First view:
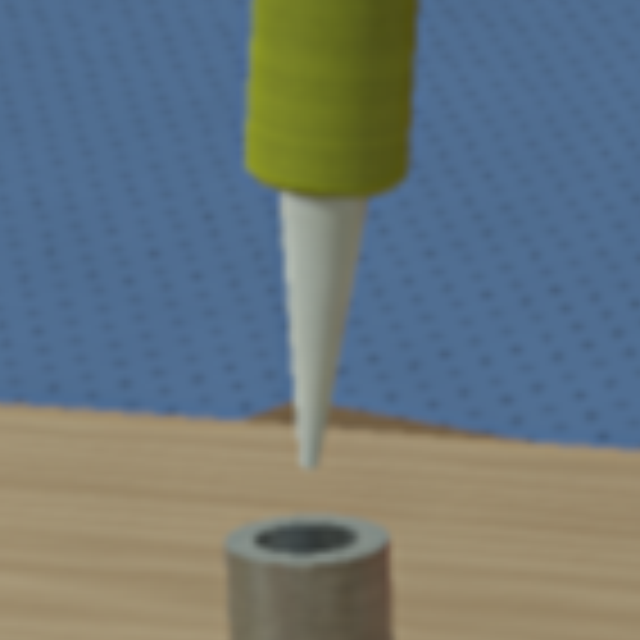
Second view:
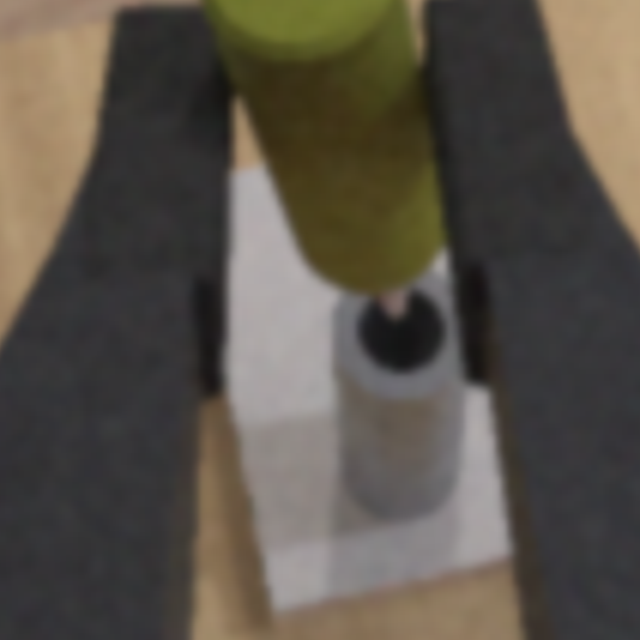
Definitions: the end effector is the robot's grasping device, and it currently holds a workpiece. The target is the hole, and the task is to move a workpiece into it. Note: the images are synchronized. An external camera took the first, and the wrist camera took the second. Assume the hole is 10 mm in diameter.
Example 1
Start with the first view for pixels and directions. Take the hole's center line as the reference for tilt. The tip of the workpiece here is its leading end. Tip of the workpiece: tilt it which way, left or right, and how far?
6° to the right
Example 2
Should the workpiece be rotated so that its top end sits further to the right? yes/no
no
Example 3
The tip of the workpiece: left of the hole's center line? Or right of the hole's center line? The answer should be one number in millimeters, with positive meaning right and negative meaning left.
+1
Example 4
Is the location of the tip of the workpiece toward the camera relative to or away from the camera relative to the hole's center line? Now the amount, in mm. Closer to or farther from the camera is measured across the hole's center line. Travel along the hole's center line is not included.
0 mm
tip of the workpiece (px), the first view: (309, 465)
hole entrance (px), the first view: (307, 538)
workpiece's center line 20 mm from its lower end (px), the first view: (321, 259)
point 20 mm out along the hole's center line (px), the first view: (298, 330)
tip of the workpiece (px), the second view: (396, 307)
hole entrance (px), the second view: (401, 329)
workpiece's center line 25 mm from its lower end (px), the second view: (373, 230)
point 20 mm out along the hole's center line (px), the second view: (402, 260)
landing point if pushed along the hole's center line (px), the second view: (395, 331)
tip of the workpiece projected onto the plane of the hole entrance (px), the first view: (312, 539)
